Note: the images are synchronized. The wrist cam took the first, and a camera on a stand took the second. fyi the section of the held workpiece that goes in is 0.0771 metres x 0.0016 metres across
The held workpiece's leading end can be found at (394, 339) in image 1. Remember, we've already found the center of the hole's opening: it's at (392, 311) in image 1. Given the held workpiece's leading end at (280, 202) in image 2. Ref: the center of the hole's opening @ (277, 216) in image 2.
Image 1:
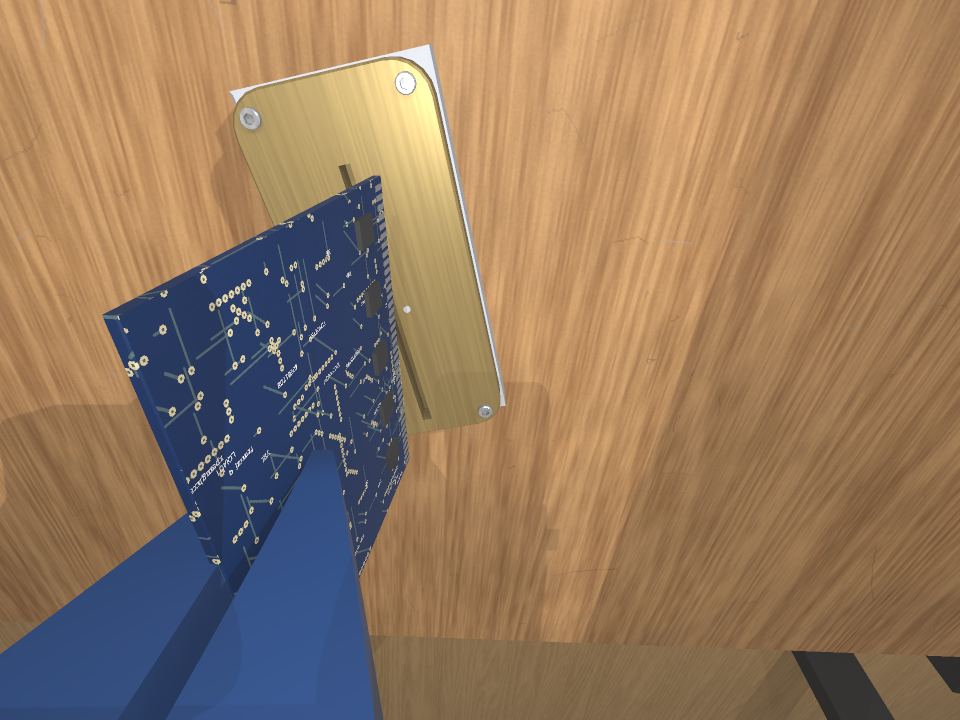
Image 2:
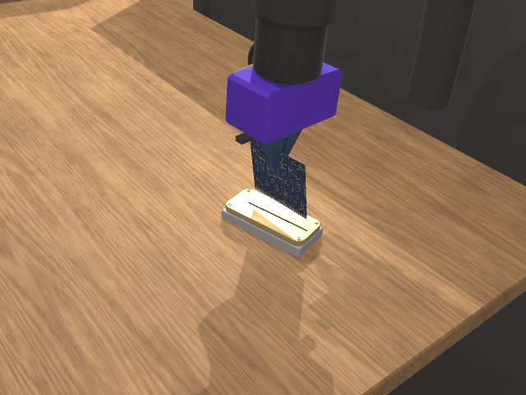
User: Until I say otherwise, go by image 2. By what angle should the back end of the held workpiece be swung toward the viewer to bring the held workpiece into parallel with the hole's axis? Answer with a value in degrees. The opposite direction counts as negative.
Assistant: -6
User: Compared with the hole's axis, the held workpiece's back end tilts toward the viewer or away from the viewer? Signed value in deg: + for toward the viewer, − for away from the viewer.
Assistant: 6
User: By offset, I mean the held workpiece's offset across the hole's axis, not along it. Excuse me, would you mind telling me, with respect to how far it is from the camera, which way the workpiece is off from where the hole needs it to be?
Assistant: Too far from the camera
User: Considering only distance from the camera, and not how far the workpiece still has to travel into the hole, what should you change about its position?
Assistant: Move it closer to the camera
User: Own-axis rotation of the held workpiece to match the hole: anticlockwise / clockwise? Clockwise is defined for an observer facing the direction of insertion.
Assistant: anticlockwise
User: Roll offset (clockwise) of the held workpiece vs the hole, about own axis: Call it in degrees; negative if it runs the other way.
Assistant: 11
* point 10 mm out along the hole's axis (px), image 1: (386, 329)
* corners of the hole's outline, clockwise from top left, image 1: (339, 168), (350, 165), (431, 417), (422, 418)
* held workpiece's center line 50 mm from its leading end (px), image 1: (298, 483)
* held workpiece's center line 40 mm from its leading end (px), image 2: (277, 173)
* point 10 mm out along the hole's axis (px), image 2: (278, 208)
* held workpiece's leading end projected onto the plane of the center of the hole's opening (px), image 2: (278, 214)
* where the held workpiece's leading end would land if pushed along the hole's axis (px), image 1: (402, 309)
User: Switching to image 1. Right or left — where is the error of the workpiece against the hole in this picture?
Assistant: Right
